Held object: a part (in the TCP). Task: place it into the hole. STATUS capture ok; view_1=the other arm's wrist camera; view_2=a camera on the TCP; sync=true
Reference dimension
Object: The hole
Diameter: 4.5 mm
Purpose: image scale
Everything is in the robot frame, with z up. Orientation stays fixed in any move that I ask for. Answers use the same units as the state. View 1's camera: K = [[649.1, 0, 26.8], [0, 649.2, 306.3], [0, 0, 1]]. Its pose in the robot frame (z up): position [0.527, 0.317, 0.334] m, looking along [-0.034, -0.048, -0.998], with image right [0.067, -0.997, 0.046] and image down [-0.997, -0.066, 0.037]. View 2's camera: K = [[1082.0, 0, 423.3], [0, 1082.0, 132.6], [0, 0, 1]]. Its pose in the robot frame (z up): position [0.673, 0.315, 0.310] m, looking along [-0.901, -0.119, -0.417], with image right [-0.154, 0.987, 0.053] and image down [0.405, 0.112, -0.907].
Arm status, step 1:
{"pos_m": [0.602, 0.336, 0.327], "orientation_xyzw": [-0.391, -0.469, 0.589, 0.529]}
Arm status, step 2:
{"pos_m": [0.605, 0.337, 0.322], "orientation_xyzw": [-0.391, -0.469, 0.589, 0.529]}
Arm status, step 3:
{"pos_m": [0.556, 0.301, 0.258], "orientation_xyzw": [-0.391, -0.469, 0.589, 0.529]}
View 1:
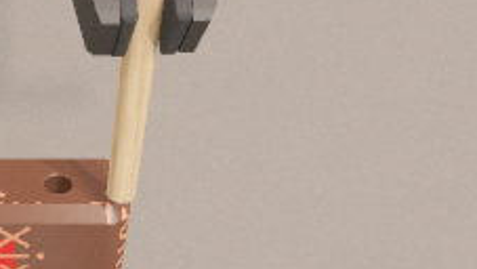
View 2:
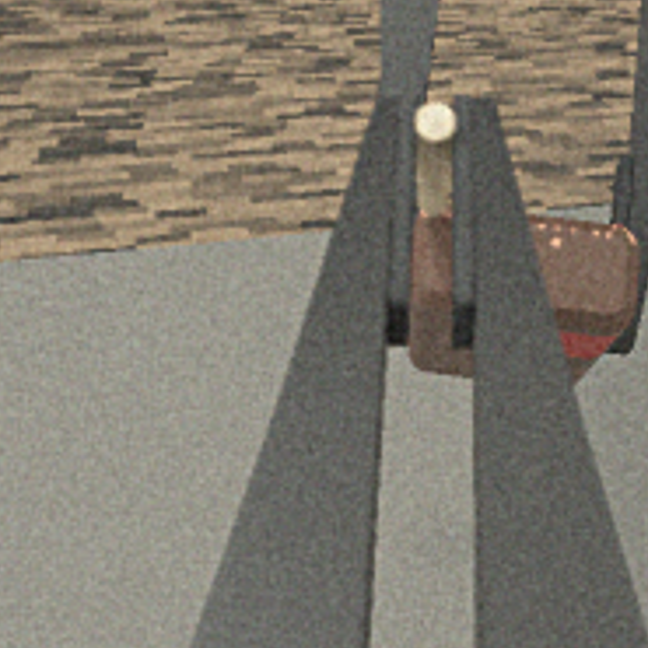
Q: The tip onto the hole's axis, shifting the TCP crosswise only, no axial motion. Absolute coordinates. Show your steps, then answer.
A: Now at [0.556, 0.301, 0.258]
Move by [0.003, 0.009, -0.004]
x: 0.556 + 0.003 = 0.559
y: 0.301 + 0.009 = 0.310
z: 0.258 - 0.004 = 0.254
Answer: [0.559, 0.310, 0.254]
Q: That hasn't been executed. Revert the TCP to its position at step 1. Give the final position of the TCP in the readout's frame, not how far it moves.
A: [0.602, 0.336, 0.327]
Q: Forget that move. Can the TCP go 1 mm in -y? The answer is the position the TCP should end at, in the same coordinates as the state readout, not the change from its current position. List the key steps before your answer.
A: Now at [0.556, 0.301, 0.258]
Move by [0.000, -0.001, 0.000]
x: 0.556 + 0.000 = 0.556
y: 0.301 - 0.001 = 0.300
z: 0.258 + 0.000 = 0.258
Answer: [0.556, 0.300, 0.258]
